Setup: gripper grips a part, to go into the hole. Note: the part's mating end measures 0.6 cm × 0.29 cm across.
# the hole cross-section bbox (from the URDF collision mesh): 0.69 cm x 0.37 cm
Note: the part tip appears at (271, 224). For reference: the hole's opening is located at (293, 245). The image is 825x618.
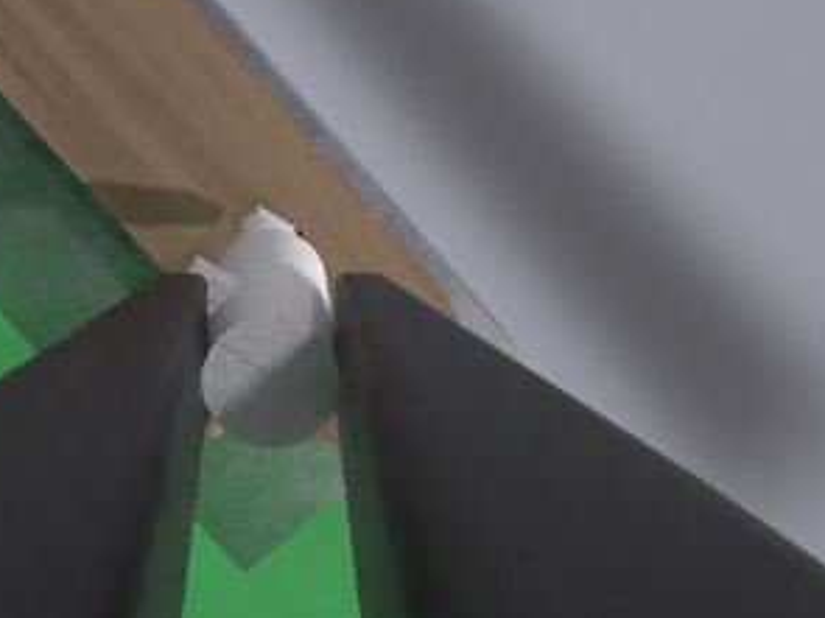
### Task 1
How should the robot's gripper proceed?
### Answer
Roll the part 18.7° clockwise, as seen from its rear end. Shift the part 3.0 mm to the right and 4.9 mm away from the viewer. Then slide it straight in.

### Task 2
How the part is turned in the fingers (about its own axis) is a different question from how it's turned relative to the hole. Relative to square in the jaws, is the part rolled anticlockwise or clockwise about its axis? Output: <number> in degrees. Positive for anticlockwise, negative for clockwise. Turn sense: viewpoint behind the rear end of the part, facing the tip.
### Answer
-30.5
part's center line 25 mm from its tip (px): (271, 283)
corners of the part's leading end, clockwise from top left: (257, 204), (296, 226), (285, 244), (246, 222)
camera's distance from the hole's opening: 16.3 cm
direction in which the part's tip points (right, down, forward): [0.00, -0.15, 0.99]
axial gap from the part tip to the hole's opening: 6.8 mm
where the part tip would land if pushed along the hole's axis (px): (271, 211)
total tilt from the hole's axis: 0.2°
